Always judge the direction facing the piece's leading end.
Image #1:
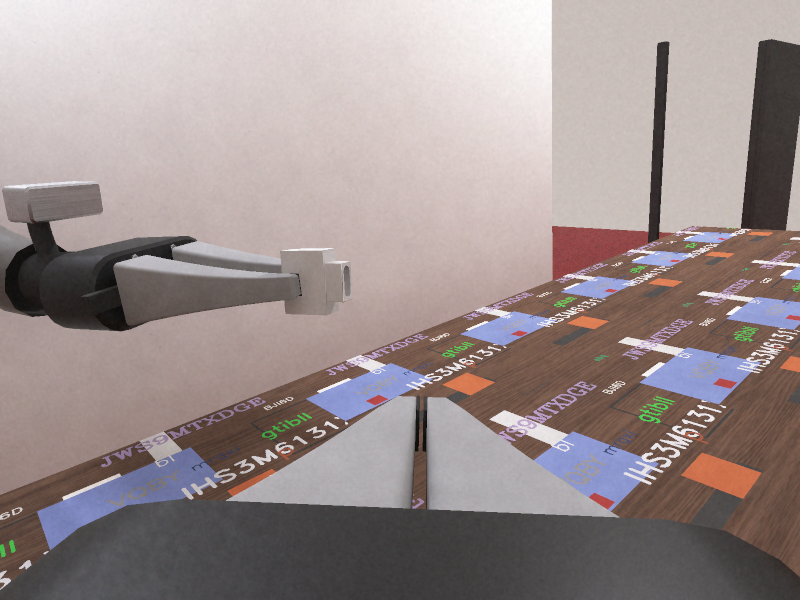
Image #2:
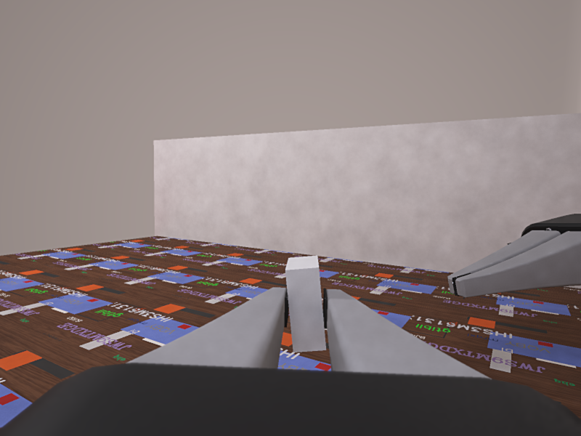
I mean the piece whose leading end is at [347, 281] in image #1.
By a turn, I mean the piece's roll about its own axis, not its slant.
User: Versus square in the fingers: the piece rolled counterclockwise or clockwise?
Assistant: clockwise
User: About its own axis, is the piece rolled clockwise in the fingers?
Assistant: yes
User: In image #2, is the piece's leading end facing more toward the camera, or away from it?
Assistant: away
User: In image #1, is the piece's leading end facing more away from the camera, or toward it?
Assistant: toward
